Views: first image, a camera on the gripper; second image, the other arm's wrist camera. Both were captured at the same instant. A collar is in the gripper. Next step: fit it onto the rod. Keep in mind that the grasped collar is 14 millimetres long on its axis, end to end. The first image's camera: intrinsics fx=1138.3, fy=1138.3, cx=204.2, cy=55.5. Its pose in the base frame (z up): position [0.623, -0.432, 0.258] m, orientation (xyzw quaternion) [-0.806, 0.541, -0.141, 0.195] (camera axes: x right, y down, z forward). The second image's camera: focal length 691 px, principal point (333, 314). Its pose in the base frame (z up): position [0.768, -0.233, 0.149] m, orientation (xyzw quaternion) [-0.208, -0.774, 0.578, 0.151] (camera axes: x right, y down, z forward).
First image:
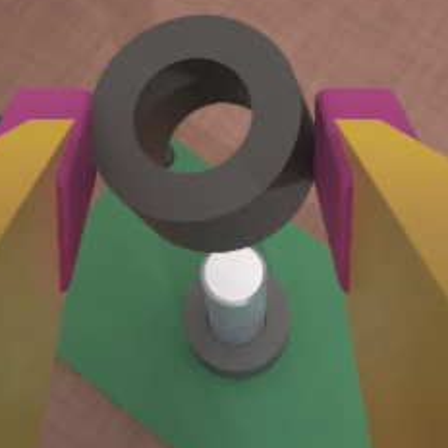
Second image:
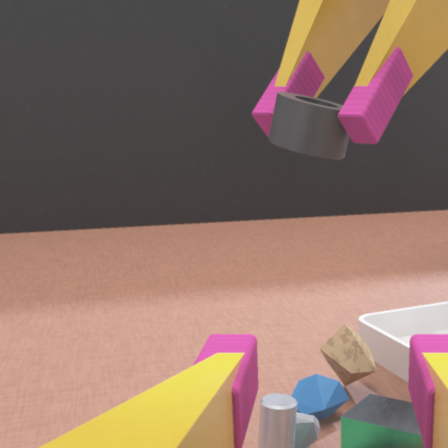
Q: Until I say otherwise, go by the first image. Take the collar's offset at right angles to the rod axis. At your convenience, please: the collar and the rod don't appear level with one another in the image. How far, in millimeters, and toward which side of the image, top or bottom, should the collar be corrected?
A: Toward the top, 4.4 mm

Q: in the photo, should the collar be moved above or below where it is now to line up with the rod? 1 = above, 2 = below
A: 1

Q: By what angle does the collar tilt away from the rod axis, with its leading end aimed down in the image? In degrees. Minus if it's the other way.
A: 0

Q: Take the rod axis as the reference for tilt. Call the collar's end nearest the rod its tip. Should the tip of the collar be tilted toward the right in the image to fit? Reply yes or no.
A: no

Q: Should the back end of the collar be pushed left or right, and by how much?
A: Right, 11°

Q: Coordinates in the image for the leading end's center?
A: (219, 155)

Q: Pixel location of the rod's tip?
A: (233, 272)

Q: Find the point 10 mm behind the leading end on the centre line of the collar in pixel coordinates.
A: (199, 125)

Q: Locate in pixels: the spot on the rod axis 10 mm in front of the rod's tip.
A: (233, 258)

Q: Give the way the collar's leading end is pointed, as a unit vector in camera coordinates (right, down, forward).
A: [0.22, 0.39, 0.89]

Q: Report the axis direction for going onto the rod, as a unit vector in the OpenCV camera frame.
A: [0.04, 0.40, 0.92]

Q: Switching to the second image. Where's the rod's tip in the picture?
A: (278, 399)

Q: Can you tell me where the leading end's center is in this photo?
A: (306, 148)

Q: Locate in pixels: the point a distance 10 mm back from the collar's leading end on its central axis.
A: (313, 114)

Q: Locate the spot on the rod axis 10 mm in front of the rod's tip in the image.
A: (280, 370)

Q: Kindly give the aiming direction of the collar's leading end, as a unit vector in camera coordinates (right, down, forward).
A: [-0.23, 0.90, 0.37]

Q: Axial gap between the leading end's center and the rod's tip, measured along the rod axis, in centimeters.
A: 7.79 cm

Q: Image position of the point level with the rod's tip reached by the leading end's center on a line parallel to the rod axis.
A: (289, 396)

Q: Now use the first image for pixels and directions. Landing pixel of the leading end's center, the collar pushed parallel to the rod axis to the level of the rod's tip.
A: (231, 296)

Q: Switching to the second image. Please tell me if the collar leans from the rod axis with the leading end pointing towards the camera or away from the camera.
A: away

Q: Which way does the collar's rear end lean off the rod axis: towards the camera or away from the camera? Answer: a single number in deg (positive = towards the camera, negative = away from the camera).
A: 7

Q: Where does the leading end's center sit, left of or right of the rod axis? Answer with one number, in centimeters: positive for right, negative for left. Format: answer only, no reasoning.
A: 0.32

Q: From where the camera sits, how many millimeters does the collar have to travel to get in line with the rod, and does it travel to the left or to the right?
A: 3.2 mm, to the left
